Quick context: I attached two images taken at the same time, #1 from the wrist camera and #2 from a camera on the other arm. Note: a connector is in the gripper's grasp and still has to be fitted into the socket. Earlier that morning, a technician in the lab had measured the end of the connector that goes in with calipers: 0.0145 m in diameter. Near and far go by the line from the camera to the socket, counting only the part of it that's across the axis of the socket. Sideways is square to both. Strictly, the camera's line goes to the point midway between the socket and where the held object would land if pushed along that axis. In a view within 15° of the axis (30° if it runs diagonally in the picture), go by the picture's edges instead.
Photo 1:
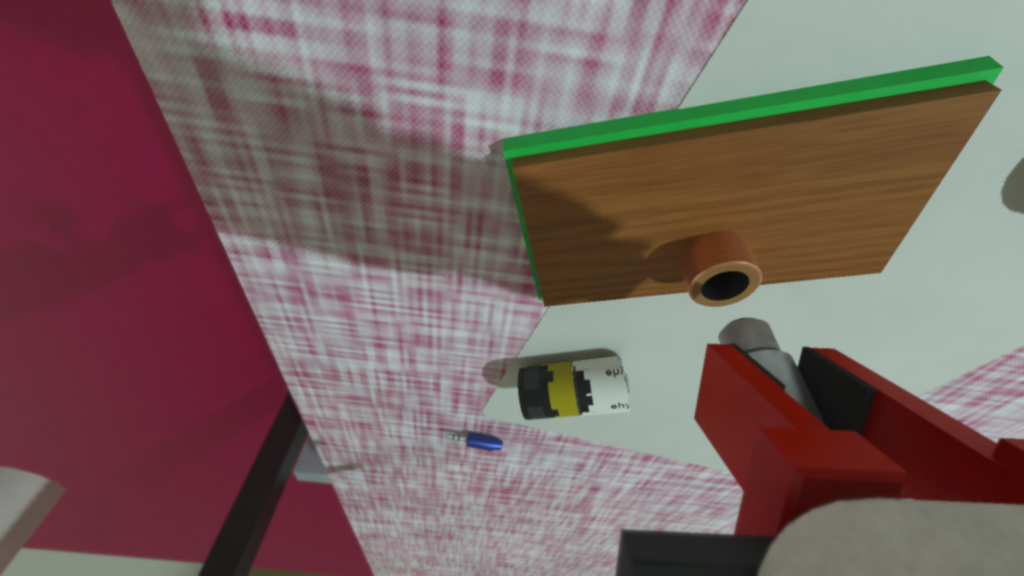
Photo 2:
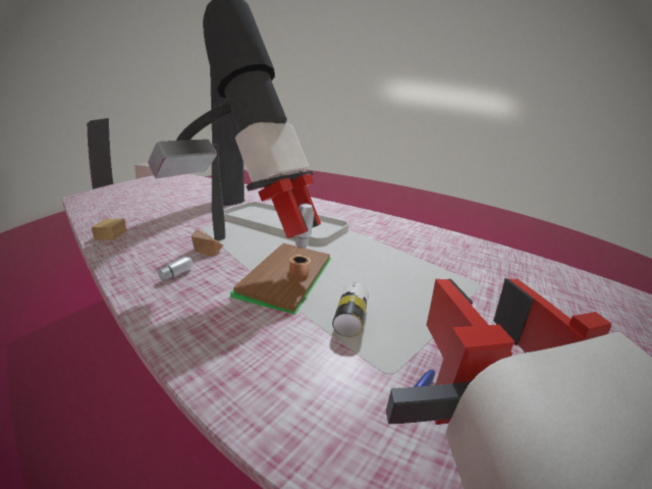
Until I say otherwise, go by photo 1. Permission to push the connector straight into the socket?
Yes. It's lined up and straight, so slide it straight in.
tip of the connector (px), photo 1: (741, 327)
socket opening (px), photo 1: (724, 286)
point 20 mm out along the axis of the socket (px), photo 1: (744, 335)
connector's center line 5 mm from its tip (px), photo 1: (746, 340)
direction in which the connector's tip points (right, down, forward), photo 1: [0.03, -0.75, 0.66]
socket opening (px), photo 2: (300, 259)
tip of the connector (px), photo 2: (301, 246)
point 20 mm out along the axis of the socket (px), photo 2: (301, 243)
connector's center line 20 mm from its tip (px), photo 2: (303, 229)
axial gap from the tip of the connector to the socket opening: 17 mm
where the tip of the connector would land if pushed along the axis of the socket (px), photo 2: (300, 259)
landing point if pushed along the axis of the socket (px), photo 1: (724, 286)
